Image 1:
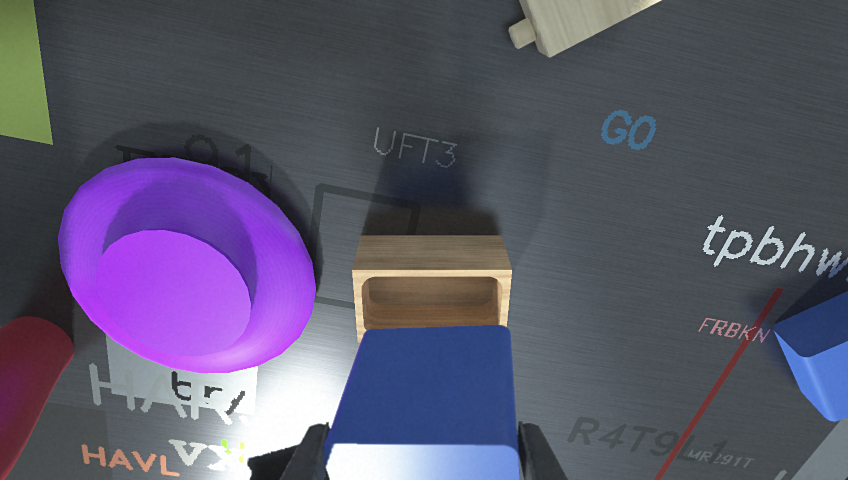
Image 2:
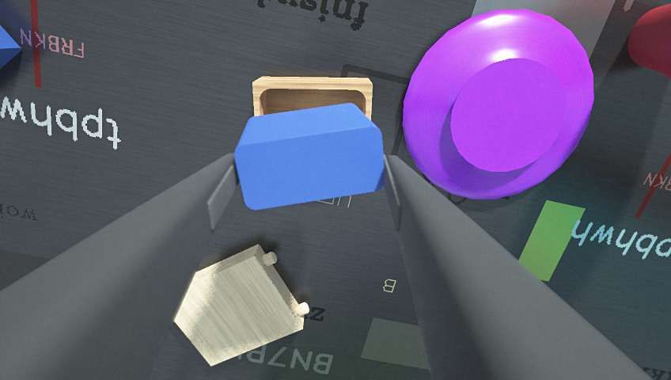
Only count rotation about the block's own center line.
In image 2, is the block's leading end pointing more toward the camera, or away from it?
Away

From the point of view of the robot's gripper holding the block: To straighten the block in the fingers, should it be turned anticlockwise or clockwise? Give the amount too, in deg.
Clockwise, 8°
